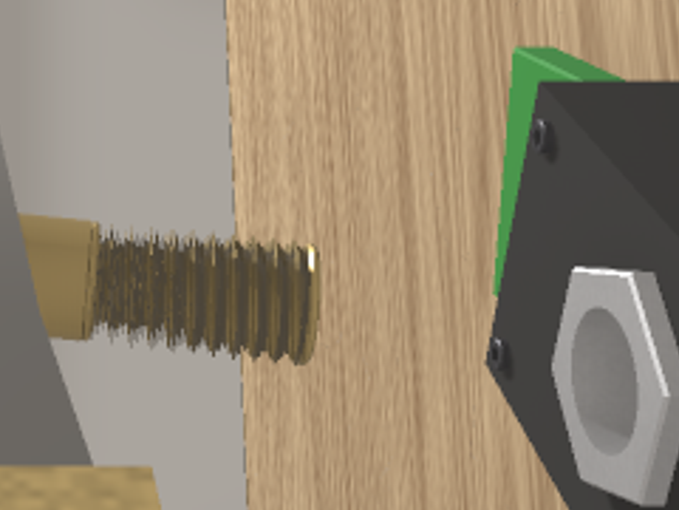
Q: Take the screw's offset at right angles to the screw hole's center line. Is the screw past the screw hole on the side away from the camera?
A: Yes
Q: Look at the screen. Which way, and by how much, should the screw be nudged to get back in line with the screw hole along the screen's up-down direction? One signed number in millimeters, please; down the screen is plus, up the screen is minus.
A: +9.0 mm
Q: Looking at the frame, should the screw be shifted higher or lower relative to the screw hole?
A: Lower
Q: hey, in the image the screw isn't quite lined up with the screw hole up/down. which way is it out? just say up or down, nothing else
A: up
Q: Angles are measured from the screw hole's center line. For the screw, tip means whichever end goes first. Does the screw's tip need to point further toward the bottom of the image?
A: No
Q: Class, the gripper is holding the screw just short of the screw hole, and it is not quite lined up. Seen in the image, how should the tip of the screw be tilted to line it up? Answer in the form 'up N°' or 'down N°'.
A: up 6°
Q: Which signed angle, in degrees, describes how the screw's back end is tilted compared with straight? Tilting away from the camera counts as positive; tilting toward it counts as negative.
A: +6°
